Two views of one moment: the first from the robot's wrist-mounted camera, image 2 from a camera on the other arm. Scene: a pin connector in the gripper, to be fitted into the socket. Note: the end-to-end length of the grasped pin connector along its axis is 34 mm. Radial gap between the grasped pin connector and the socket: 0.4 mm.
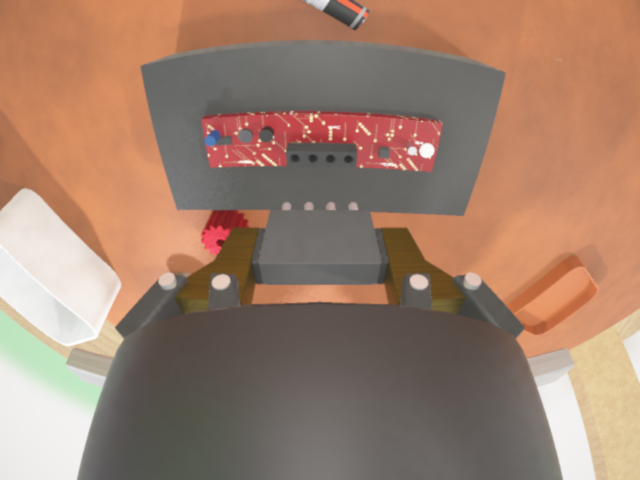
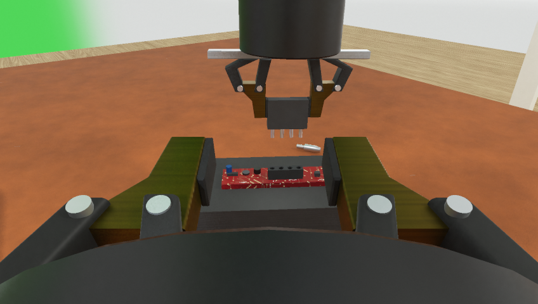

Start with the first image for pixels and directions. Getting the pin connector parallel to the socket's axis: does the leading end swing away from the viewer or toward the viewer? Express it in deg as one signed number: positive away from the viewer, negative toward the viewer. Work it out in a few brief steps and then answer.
If it were straight, the pin connector would be seen about 36° from end-on
It's seen about 33° from end-on
Its tail end leans 36 - 33 = 3° toward the viewer, so its leading end points away from the viewer
Answer: -3

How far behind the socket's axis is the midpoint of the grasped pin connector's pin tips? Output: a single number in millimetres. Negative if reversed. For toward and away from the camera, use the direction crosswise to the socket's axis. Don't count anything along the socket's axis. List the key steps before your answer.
The first image: leading end at (319, 205), socket at (321, 159)
The second image: leading end at (286, 137), socket at (285, 167)
Let g be the gap along the axis, d the offset away from the first image's camera, and s the offset to the right in the first image
s ≈ -0.2 mm
In the first image it looks 16.8 mm out along the axis: 0.45 g + 0.89 d = 16.8
In the second image it looks 26.1 mm out along the axis: 0.86 g - 0.51 d + 0.05 s = 26.1
Solving: g = 32.0 mm, d = 2.7 mm
Answer: 2.7

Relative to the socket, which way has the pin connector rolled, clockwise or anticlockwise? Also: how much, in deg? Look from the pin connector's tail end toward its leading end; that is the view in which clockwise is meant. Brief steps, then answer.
Across its leading end, its midline runs from (283, 205) to (356, 205)
Matched to the socket, that would run from (283, 205) to (356, 206)
So it's rolled about 1° anticlockwise
Answer: 1 degree anticlockwise

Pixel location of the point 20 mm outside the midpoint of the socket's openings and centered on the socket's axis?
(321, 181)

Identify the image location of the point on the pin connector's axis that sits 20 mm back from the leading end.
(319, 241)

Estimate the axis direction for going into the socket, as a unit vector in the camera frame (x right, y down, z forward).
[0.02, -0.67, 0.74]

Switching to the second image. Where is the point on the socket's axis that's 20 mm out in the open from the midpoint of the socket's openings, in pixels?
(285, 148)

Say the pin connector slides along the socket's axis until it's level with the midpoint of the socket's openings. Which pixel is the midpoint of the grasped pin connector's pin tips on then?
(285, 169)

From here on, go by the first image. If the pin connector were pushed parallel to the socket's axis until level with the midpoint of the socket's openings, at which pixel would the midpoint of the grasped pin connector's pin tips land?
(321, 164)
